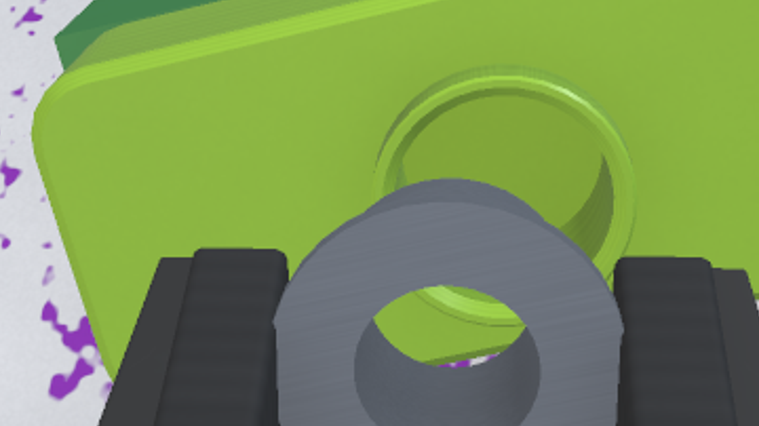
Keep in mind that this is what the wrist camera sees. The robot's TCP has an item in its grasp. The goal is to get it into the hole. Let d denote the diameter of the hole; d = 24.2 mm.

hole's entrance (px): [503, 205]
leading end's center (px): [450, 291]
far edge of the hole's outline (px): [502, 307]
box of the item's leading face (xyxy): [332, 178, 571, 399]
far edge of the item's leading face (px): [450, 399]
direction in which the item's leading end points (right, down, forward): [0.06, -0.36, 0.93]
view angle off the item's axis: 23°
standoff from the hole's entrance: 32.3 mm
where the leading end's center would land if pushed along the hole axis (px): [456, 181]
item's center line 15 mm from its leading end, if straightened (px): [447, 359]

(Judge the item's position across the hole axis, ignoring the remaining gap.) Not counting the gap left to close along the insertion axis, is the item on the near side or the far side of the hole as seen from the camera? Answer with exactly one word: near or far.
near

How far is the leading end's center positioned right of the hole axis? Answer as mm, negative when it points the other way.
-5.1

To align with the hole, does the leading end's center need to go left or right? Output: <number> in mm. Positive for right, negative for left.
5.1
